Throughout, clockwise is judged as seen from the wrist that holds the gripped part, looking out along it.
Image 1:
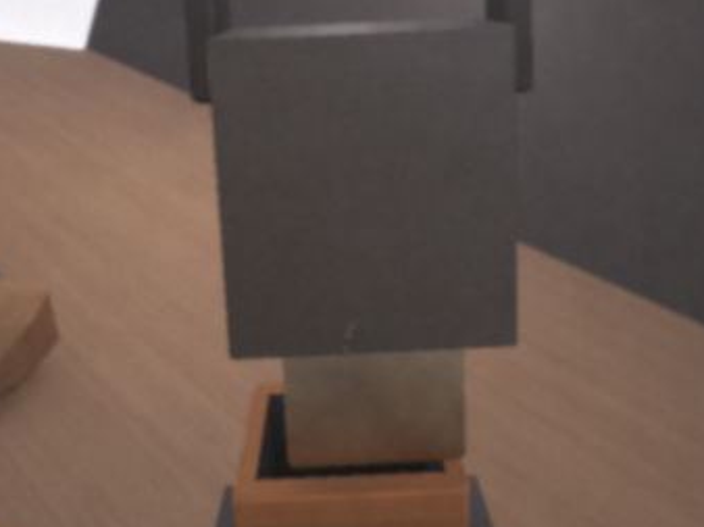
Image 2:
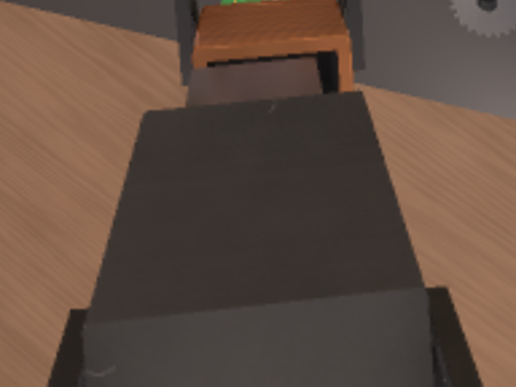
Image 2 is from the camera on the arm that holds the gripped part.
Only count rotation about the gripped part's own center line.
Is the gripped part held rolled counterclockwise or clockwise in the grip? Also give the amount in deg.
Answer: Counterclockwise, 3°
